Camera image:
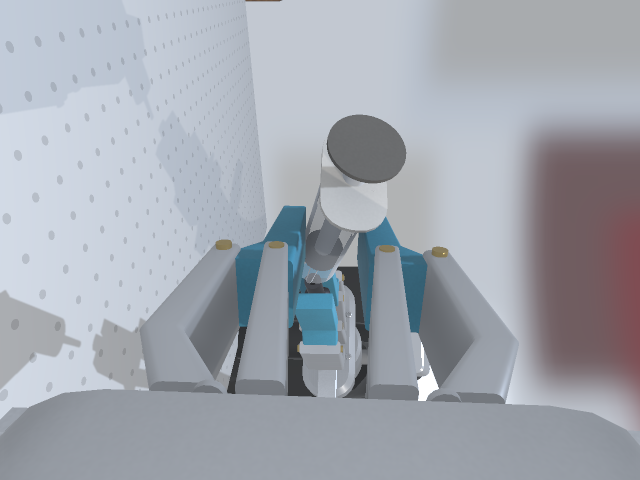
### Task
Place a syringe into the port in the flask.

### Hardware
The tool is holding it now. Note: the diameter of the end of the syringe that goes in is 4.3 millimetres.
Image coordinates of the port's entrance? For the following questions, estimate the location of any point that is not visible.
[312, 280]

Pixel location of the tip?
[309, 280]

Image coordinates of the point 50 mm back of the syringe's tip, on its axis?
[327, 238]

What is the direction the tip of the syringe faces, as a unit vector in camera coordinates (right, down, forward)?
[-0.19, 0.43, 0.88]

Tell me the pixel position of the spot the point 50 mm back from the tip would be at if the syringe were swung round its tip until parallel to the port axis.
[294, 235]

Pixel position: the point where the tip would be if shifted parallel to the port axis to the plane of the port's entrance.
[312, 289]

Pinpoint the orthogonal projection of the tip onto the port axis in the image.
[309, 271]

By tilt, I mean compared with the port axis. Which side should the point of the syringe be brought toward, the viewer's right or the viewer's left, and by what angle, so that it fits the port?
The viewer's right, 15°

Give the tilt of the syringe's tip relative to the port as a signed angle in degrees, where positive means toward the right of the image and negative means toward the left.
-15°

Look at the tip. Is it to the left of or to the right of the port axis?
Left

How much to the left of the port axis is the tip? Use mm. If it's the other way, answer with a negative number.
+2

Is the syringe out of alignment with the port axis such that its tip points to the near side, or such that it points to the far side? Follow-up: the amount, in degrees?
Far side, 6 deg

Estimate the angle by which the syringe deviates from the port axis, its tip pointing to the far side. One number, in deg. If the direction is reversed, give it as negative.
+6

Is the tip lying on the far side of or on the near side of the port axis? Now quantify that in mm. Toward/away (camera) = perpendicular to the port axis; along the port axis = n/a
Near side, 5 mm

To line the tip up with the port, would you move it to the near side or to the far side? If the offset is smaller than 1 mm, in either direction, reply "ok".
Far side
